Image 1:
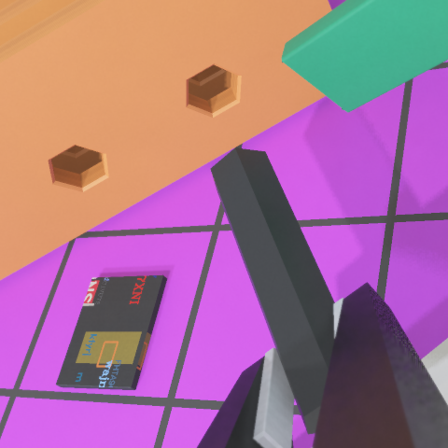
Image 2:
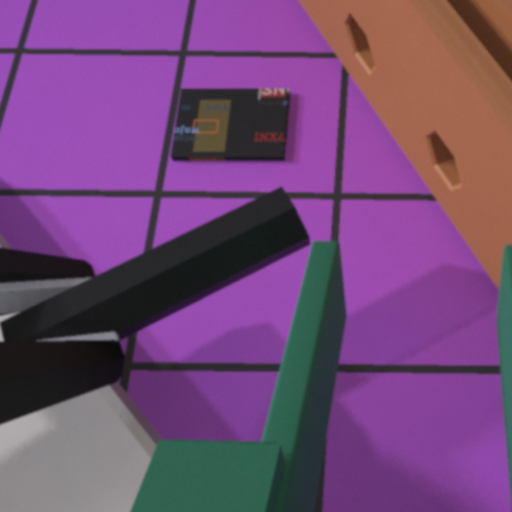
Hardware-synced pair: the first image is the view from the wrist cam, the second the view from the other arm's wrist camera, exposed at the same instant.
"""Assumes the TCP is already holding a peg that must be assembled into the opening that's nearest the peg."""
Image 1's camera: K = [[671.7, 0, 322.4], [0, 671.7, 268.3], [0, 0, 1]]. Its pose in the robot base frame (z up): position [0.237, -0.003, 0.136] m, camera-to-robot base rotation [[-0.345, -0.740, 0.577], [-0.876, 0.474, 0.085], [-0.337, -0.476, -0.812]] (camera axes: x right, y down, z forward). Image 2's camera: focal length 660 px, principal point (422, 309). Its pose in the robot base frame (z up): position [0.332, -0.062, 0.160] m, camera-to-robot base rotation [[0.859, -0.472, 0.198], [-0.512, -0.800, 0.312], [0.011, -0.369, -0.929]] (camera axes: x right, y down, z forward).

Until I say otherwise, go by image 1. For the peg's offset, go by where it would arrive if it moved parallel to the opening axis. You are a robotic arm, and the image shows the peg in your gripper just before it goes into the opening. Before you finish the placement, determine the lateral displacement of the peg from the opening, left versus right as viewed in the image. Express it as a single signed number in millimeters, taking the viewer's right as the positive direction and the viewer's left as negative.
-1.5 mm

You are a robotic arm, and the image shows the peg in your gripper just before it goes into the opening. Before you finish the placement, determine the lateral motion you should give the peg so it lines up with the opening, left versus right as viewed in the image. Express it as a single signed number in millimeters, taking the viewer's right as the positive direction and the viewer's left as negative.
+1.5 mm

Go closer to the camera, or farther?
Farther.

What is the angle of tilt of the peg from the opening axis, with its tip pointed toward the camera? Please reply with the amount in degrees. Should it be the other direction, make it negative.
0

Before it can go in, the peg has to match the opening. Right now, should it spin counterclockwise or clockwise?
clockwise

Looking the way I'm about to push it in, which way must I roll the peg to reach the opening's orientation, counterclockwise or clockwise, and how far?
Clockwise, 14°.

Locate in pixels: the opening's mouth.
(213, 91)

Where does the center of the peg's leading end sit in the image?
(240, 171)

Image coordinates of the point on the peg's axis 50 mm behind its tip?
(315, 351)

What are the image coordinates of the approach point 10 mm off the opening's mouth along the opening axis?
(223, 114)

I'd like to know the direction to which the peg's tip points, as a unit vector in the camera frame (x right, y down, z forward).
[-0.34, -0.74, 0.58]

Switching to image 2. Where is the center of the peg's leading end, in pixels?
(296, 216)

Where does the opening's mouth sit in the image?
(443, 161)

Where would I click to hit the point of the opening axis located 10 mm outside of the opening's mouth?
(408, 179)

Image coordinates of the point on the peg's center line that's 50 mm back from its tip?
(82, 321)

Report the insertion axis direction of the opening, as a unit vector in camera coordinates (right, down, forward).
[0.86, -0.47, 0.20]

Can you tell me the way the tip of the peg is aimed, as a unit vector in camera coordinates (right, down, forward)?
[0.86, -0.47, 0.20]

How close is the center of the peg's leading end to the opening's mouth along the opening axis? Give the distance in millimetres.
38.9 mm

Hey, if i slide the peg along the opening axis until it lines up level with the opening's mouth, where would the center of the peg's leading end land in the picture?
(443, 143)

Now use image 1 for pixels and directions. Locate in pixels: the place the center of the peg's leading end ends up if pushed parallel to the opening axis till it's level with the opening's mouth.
(199, 73)
